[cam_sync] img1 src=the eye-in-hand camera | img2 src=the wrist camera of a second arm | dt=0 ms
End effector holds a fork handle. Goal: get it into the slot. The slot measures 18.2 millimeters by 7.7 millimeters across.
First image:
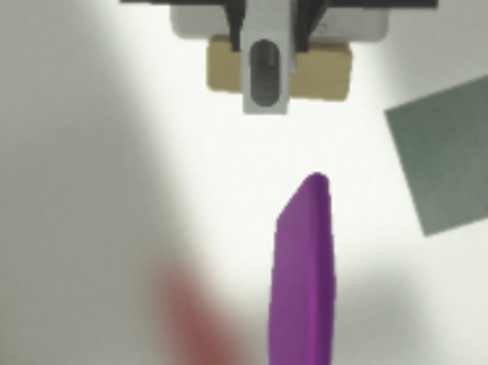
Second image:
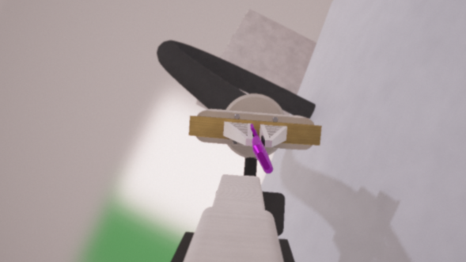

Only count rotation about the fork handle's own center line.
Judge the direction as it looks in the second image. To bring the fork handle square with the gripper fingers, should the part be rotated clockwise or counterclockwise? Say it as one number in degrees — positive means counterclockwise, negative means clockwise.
-32
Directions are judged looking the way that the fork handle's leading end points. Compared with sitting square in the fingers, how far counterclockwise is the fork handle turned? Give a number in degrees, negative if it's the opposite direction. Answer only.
-32
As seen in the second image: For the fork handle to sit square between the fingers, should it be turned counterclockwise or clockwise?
Clockwise
